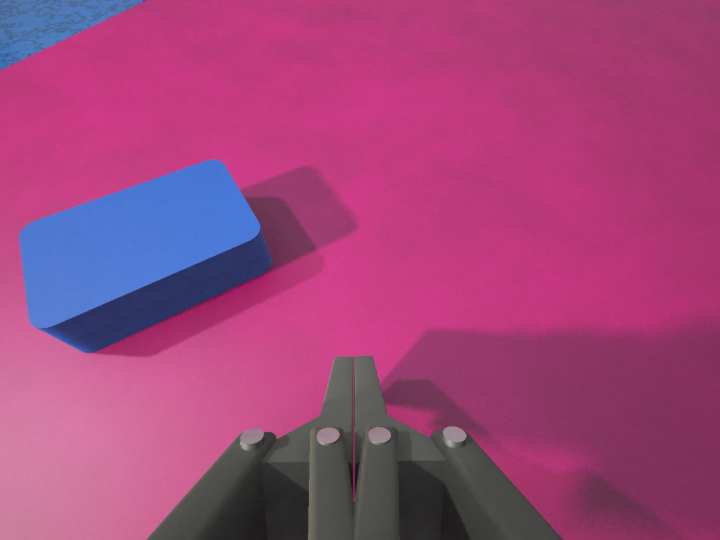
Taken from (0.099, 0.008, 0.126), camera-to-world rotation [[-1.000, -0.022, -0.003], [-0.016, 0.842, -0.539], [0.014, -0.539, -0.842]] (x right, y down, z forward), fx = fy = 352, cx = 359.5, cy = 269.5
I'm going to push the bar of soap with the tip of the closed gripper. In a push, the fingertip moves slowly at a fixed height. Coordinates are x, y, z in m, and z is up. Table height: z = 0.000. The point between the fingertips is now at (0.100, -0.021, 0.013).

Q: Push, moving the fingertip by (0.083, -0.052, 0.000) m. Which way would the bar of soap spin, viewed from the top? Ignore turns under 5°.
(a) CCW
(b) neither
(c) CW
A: b

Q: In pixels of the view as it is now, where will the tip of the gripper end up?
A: (146, 246)
